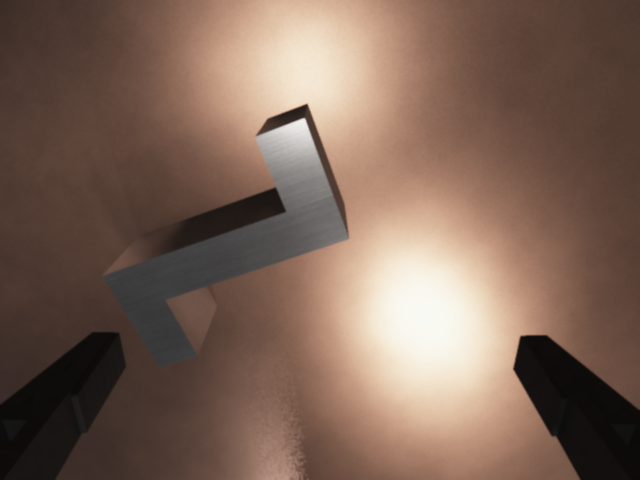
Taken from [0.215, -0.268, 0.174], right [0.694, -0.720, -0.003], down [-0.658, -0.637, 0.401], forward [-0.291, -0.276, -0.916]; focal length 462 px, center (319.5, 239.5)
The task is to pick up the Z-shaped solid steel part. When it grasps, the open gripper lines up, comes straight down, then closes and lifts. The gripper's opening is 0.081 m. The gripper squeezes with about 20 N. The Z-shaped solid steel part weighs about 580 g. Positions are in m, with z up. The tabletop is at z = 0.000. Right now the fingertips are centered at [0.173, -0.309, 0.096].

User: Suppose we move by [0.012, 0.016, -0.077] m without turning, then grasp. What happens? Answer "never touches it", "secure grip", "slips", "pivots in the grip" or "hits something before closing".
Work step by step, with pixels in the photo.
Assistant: Open fingertips: [194, 162] and [431, 164]
Their height above the table: 0.019 m
Way in: clear.
The fingers overlap it by 0.016 m from their tips.
Width at the pads: 0.019 m
Once gripped, the pads press on it about 15° from head-on.
Weight: about 580 g
Center of mass: [232, 237], 0.038 m horizontally from the middle of where it's gripped
That's more twist than the pads can resist.
Answer: pivots in the grip

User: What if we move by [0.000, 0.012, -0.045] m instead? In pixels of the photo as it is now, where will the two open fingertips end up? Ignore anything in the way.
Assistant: [149, 228] and [429, 230]

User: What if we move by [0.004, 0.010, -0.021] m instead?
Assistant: [131, 263] and [470, 265]

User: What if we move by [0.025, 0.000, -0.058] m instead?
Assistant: [244, 183] and [509, 185]
